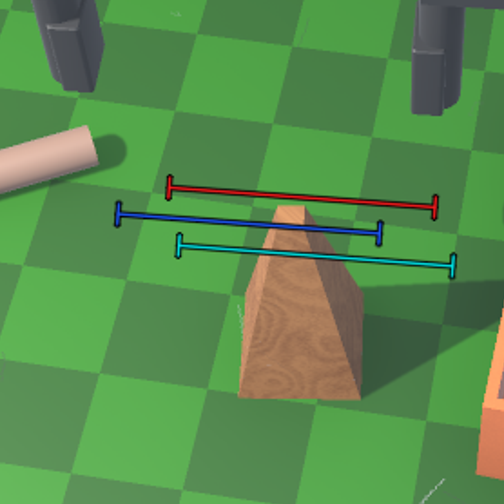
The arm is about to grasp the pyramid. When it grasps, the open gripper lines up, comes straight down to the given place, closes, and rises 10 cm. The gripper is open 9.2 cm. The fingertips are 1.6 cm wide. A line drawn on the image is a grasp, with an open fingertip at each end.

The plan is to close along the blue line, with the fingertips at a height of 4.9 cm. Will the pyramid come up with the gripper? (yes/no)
no
